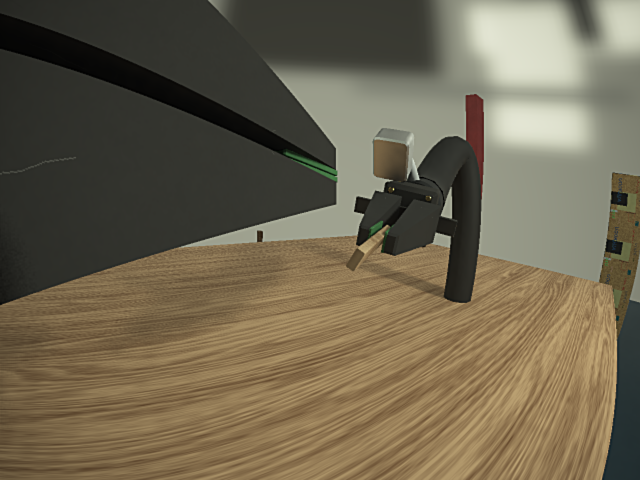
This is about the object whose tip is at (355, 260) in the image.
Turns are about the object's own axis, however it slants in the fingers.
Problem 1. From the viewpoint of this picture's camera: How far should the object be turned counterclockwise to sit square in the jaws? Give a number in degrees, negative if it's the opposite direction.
20
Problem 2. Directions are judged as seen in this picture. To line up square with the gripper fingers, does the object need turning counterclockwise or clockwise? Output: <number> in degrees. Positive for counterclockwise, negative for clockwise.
20
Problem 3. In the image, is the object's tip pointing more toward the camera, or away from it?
toward
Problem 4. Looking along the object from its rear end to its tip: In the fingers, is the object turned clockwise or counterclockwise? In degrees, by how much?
counterclockwise, 20°
